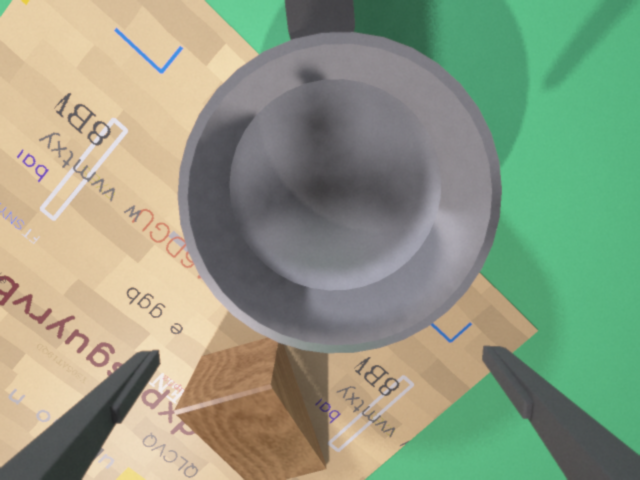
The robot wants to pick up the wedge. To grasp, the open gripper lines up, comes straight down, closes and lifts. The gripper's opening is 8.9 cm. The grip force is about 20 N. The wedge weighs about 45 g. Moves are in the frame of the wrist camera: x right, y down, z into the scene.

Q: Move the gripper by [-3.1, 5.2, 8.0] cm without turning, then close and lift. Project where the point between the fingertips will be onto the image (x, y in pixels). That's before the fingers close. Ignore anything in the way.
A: [252, 422]

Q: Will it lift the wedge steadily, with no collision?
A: Yes.

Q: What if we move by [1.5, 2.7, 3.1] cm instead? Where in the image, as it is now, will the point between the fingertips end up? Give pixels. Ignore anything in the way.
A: [364, 410]

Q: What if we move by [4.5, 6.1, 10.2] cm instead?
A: [410, 422]

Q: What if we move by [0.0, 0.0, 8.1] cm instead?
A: [320, 309]

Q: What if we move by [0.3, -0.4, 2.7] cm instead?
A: [329, 321]
